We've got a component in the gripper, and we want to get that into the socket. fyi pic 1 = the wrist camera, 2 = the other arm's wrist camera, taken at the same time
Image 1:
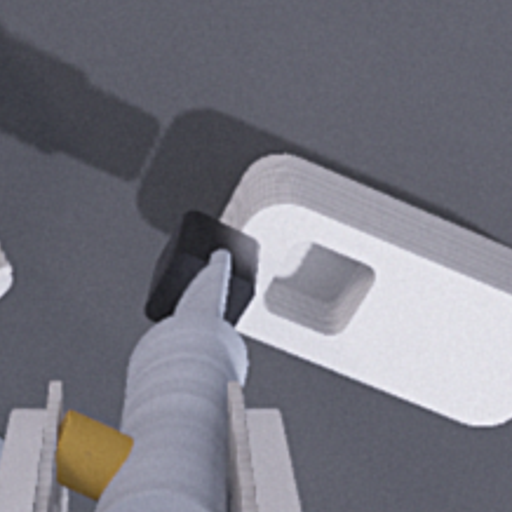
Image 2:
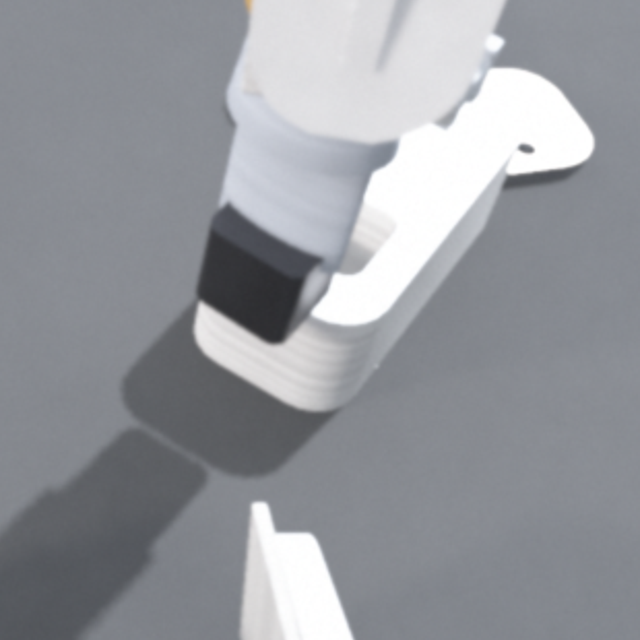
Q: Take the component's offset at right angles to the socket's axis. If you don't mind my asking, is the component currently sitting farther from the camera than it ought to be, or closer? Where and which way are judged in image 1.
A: closer
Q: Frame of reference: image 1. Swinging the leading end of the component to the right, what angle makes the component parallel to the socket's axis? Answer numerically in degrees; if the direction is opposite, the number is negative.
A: -4
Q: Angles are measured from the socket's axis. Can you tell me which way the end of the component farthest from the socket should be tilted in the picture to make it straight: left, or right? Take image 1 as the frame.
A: Right
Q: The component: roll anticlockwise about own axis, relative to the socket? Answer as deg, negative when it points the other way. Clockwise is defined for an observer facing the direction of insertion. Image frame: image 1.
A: -2
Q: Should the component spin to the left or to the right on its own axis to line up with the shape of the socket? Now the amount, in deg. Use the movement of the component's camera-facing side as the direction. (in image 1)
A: Left, 2°
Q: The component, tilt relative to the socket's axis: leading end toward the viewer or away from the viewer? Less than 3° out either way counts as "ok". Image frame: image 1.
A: ok
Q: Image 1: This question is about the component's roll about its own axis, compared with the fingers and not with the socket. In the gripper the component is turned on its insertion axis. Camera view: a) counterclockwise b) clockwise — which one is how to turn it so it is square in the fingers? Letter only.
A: a
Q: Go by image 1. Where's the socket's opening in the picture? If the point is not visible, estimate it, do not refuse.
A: (318, 289)
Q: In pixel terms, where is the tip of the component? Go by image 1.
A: (207, 254)
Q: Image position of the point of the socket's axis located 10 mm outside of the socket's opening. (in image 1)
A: (322, 320)
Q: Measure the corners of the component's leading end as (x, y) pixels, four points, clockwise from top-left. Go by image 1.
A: (189, 206), (262, 241), (225, 300), (155, 267)
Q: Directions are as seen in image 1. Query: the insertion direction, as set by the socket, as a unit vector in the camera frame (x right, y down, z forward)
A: [0.07, -0.47, 0.88]
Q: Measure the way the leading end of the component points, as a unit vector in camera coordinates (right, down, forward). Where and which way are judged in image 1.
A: [0.14, -0.49, 0.86]
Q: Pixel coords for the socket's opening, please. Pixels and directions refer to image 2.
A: (330, 226)
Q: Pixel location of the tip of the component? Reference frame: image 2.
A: (261, 293)
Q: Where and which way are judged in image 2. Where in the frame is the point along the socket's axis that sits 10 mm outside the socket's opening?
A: (345, 176)
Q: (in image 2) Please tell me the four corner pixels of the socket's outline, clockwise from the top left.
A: (309, 173), (405, 221), (353, 283), (254, 231)
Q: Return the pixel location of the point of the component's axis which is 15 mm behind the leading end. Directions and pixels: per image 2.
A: (283, 220)
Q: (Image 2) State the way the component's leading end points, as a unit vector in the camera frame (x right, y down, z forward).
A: [-0.04, 0.60, 0.80]
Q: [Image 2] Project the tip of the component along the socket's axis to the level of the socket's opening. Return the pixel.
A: (257, 309)
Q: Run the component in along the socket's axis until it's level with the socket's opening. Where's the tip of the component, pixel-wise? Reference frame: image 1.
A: (208, 244)
